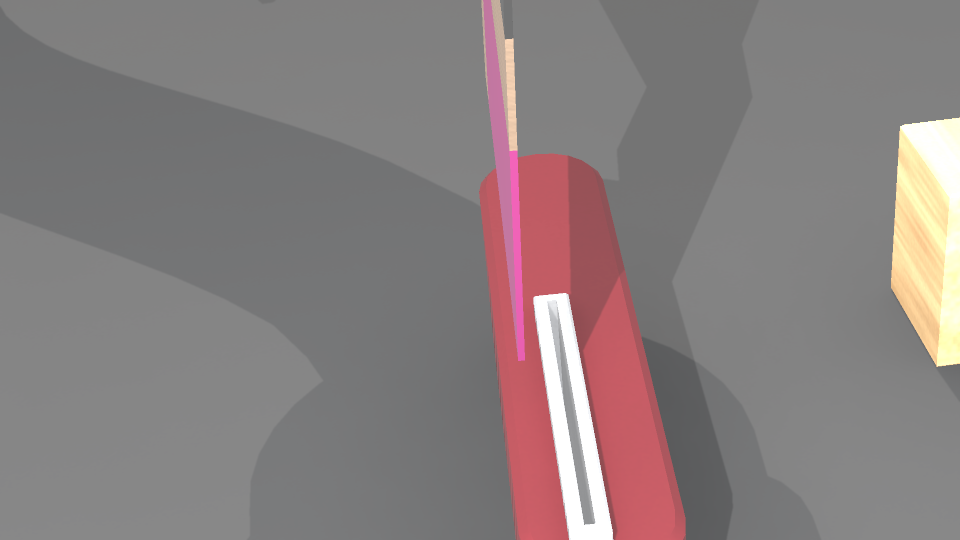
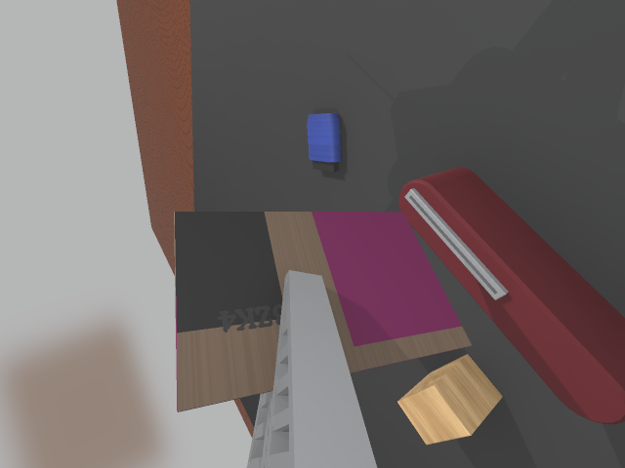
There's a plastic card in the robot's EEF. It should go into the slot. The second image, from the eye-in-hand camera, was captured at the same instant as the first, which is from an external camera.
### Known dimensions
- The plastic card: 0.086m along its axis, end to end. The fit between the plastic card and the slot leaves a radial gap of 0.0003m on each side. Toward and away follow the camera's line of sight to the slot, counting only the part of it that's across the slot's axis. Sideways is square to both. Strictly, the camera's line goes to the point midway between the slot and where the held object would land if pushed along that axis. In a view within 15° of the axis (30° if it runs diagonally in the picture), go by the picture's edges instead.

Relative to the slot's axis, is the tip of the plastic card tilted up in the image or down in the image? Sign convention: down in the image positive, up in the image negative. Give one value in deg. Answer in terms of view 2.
18
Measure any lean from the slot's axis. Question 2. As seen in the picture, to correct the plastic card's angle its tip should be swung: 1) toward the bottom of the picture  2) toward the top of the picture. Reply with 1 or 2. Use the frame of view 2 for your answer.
2
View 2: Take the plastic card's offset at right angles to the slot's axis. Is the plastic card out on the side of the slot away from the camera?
No
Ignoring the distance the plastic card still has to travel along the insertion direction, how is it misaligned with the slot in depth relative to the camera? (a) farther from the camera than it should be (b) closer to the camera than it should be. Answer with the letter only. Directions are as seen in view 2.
b
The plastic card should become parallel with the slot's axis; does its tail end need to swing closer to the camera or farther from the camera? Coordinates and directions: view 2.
Closer
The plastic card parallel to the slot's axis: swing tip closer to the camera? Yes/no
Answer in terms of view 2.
No
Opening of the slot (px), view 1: x=569, y=401
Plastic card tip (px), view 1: x=503, y=208
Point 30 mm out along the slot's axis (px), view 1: x=557, y=229
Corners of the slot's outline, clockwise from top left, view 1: x=547, y=303, x=556, y=302, x=595, y=519, x=583, y=521
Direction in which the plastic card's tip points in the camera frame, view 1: [0.04, 0.63, 0.78]
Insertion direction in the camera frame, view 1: [0.08, 0.84, 0.54]
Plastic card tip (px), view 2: x=433, y=270
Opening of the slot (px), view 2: x=449, y=241
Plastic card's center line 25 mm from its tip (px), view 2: x=375, y=276
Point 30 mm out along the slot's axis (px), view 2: x=407, y=263
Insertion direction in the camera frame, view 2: [0.79, -0.27, 0.55]
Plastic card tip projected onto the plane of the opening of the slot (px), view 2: x=474, y=246
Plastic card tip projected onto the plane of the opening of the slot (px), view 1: x=518, y=375
